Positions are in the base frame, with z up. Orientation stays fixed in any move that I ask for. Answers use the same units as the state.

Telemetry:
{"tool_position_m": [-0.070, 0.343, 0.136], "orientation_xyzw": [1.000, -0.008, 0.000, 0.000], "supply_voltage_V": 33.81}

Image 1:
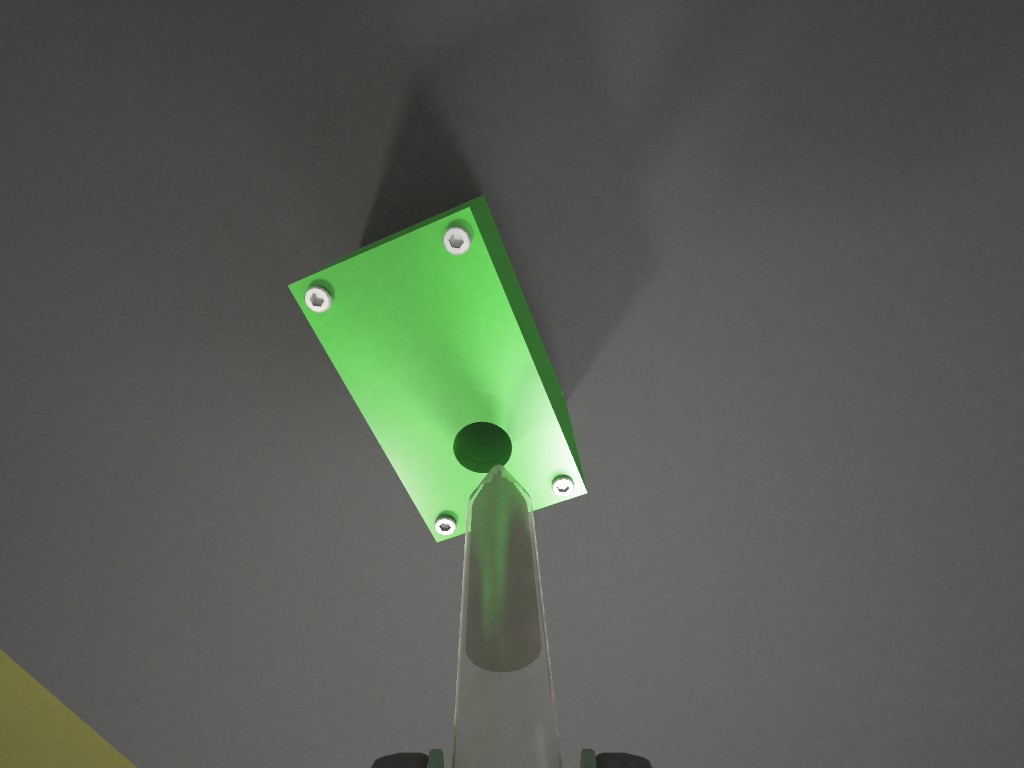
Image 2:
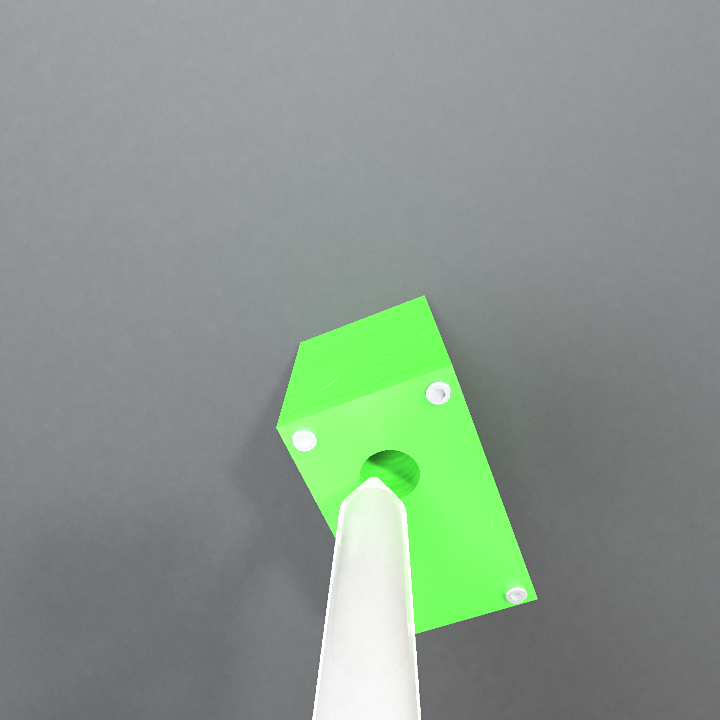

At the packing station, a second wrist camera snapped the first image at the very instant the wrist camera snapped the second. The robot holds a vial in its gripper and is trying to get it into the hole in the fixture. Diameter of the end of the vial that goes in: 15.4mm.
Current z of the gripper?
0.136
